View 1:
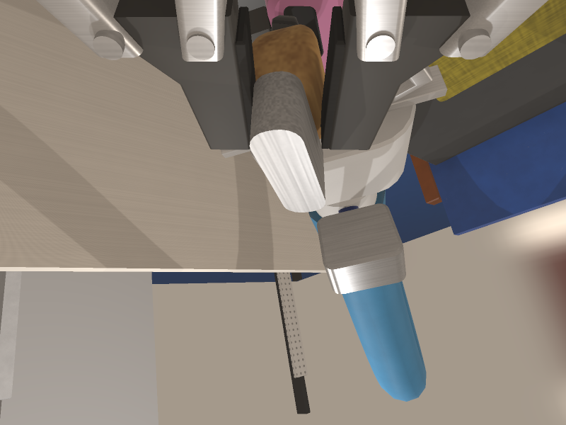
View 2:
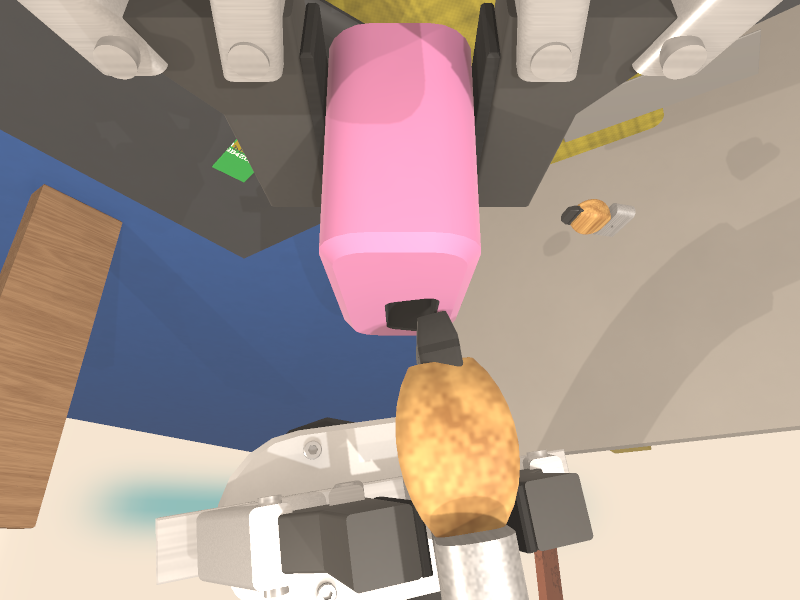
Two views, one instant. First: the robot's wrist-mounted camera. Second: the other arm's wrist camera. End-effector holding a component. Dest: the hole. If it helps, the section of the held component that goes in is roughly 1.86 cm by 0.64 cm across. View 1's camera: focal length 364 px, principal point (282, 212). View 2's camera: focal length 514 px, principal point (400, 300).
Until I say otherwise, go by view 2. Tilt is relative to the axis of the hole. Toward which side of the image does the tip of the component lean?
Left

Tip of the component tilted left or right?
Left

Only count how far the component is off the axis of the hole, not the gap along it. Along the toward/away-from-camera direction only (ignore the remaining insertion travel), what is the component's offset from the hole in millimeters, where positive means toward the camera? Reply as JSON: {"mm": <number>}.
{"mm": -2.3}

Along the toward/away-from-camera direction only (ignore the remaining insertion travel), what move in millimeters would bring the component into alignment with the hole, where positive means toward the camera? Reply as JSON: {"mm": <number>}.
{"mm": 2.3}

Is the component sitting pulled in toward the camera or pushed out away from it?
Pushed out away from the camera, 2.3 mm.

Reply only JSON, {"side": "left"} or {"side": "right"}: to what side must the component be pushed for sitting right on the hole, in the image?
{"side": "left"}
